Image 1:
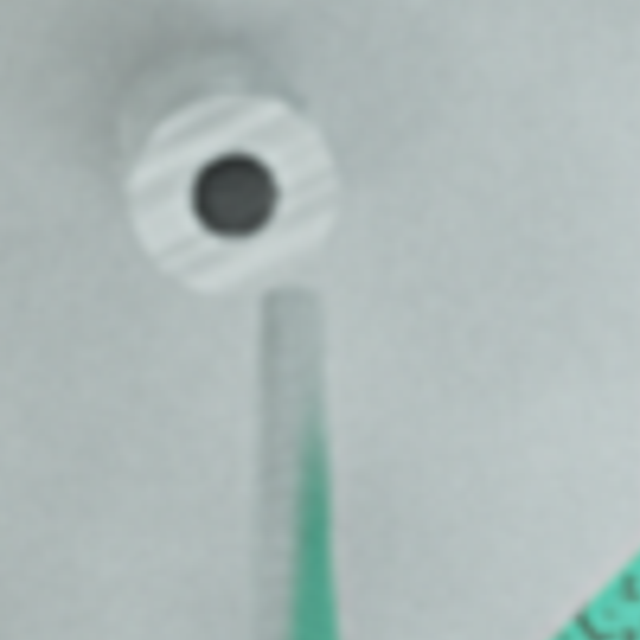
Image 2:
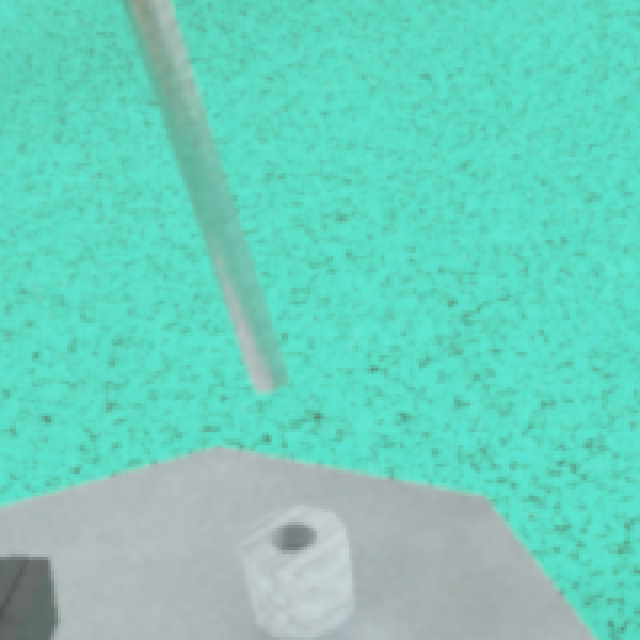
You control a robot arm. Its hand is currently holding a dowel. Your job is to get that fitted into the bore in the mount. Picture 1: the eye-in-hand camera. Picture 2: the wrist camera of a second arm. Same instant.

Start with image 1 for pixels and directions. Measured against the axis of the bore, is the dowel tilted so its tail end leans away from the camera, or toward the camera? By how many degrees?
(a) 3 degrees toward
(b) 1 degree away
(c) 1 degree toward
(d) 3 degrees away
a

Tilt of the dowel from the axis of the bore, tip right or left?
Right

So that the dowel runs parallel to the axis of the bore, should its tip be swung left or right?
Left
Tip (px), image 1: (290, 321)
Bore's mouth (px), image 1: (234, 196)
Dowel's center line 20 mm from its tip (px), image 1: (291, 462)
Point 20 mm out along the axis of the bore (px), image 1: (277, 307)
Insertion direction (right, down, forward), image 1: [-0.17, -0.48, 0.86]
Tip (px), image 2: (271, 381)
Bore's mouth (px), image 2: (293, 537)
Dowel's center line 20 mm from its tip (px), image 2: (219, 224)
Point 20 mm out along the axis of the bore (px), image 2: (270, 399)
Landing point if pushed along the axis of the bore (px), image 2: (296, 536)
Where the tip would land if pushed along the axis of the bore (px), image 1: (242, 196)
